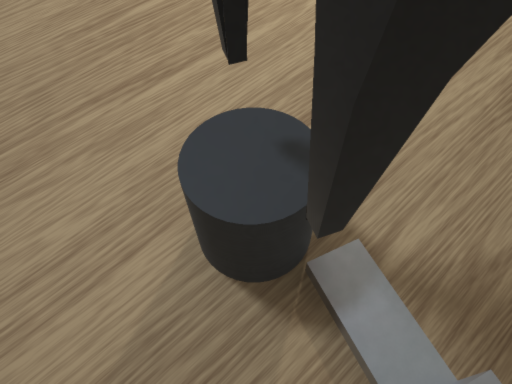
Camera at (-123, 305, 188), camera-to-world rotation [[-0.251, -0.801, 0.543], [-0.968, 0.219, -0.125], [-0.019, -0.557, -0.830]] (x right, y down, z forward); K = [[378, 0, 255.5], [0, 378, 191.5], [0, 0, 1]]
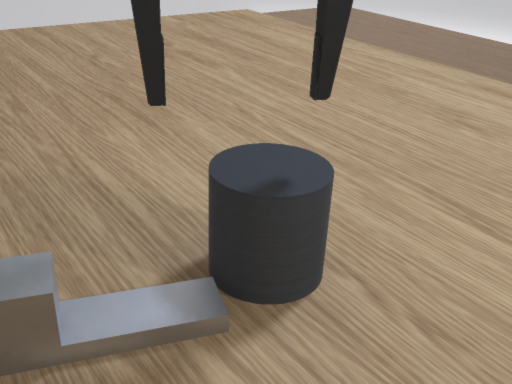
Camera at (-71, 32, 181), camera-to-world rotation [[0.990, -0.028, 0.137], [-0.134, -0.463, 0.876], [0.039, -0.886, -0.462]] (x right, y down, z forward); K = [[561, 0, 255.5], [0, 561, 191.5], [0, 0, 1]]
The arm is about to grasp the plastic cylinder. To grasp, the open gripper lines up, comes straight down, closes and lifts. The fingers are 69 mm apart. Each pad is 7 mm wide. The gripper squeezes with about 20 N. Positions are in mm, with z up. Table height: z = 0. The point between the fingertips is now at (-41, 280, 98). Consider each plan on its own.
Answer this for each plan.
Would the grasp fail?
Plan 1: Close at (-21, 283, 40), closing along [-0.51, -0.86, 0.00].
No.
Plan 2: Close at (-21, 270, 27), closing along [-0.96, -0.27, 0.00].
No.
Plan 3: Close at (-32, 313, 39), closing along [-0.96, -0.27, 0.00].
Yes.
